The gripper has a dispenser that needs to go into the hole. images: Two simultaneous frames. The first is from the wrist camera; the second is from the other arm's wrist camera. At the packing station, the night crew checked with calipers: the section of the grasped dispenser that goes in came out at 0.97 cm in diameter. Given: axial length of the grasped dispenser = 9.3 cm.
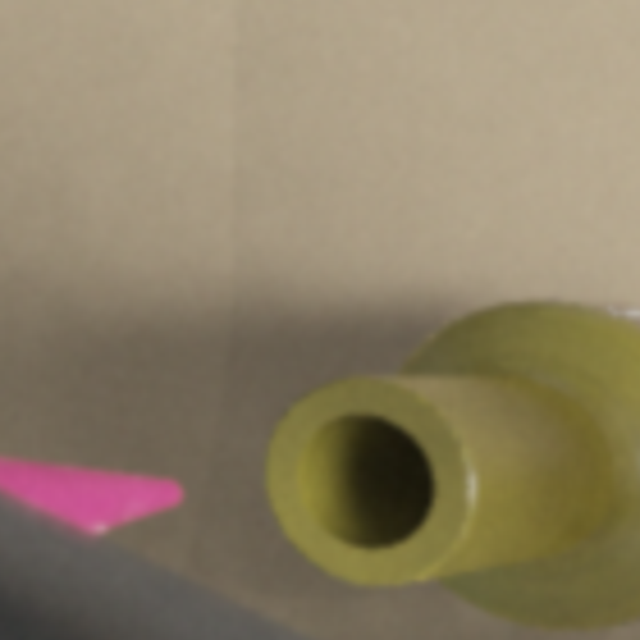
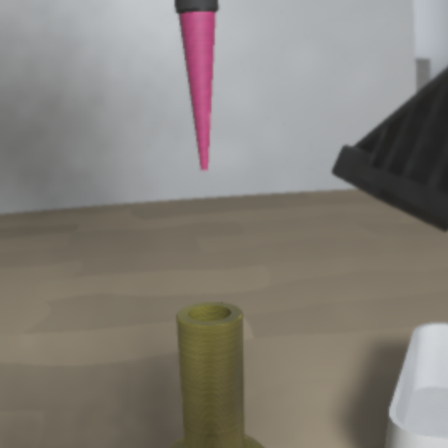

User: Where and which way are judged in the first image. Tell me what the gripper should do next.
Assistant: It's lined up and straight, so guide it straight in.
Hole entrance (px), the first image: (365, 481)
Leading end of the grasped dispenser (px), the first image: (168, 493)
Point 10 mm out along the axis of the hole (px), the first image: (323, 485)
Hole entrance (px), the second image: (209, 312)
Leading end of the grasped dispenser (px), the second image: (204, 169)
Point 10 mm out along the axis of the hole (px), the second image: (208, 279)
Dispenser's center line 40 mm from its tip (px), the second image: (197, 19)
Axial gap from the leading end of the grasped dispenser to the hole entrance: 40 mm
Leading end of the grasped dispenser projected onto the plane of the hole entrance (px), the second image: (210, 312)
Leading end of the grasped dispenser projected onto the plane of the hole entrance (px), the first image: (359, 475)
